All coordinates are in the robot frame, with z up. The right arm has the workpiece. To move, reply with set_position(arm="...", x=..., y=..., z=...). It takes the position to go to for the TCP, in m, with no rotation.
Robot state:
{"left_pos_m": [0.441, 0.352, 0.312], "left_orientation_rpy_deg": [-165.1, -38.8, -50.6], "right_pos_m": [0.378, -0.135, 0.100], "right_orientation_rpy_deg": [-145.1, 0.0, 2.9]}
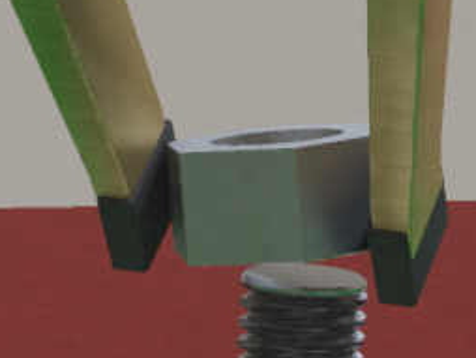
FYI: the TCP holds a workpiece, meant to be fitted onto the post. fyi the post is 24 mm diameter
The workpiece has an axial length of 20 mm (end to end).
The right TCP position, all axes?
[0.378, -0.135, 0.100]
